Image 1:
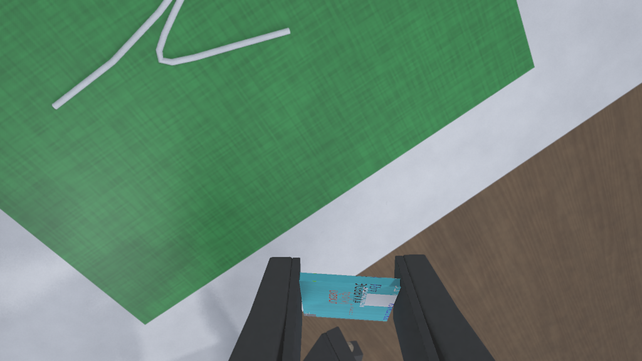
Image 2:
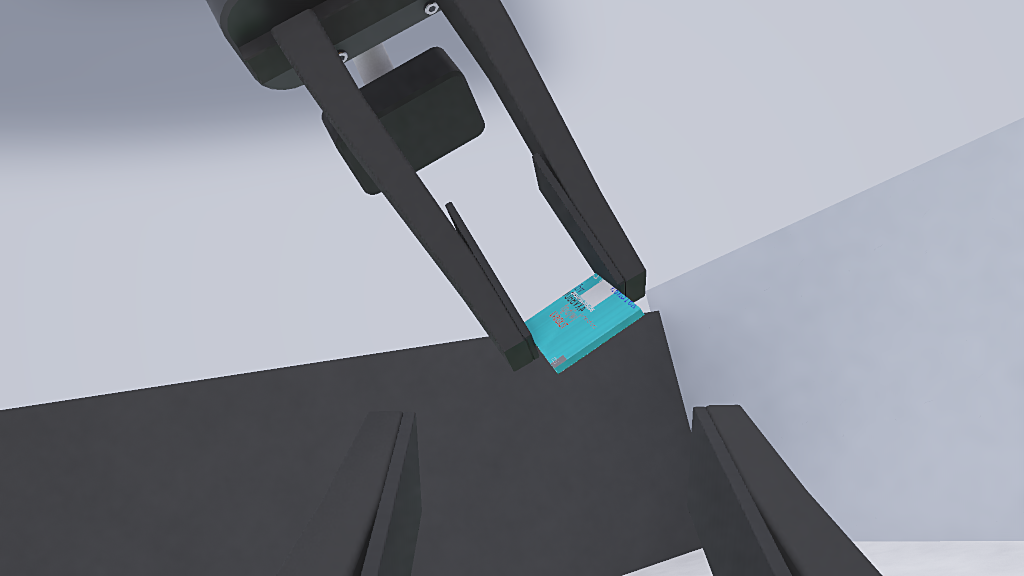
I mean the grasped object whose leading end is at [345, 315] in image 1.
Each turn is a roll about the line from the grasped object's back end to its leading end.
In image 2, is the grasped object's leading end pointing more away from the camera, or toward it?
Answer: toward

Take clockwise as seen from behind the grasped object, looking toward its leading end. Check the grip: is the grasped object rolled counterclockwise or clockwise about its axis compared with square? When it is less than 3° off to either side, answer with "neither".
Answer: clockwise
